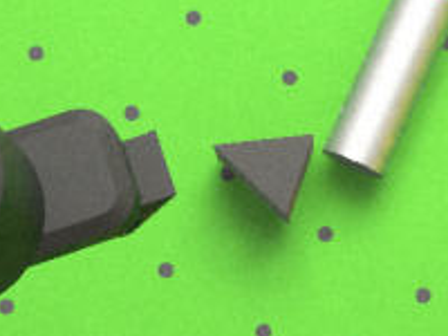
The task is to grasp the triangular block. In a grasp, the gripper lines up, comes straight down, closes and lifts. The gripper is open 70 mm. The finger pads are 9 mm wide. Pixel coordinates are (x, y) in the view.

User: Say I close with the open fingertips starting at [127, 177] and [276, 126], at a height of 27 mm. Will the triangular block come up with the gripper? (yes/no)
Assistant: no
